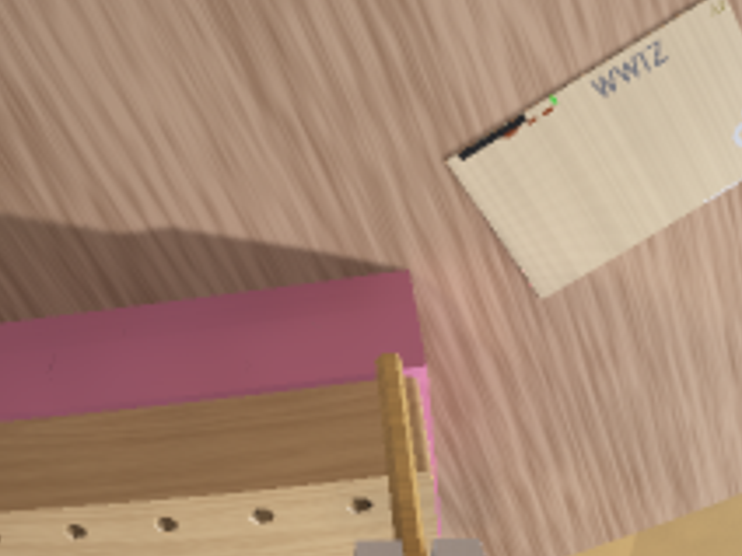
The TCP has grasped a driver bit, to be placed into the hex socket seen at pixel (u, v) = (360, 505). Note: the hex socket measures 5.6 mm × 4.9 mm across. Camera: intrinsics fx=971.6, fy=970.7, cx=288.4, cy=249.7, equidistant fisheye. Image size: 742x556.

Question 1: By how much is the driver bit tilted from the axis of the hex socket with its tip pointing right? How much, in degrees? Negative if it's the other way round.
0
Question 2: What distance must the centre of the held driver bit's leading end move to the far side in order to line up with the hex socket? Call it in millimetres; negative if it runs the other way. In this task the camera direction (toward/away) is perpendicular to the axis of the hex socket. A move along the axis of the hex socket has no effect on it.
53.7
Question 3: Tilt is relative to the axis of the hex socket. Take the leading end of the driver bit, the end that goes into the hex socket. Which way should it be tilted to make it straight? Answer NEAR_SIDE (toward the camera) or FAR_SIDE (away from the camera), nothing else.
FAR_SIDE
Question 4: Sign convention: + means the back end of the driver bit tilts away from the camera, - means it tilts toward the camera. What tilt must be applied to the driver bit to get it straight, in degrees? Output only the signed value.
-7
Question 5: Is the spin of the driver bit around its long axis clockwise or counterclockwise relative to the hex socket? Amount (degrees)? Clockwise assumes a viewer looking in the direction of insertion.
Hard to tell from this view: somewhere between 28° clockwise and 33° counterclockwise. I'd look again from closer, or from another side.
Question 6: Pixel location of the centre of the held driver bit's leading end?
(388, 359)
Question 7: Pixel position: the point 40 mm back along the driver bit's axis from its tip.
(410, 547)
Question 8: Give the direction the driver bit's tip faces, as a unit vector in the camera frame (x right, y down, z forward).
[-0.02, -0.67, 0.74]
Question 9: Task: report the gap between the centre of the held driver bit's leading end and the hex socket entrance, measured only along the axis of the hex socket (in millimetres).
10.5 mm
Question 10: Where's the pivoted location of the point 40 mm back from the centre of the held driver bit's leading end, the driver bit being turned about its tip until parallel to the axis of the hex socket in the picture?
(409, 529)
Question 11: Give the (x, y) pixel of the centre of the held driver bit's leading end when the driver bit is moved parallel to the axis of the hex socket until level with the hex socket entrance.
(383, 323)
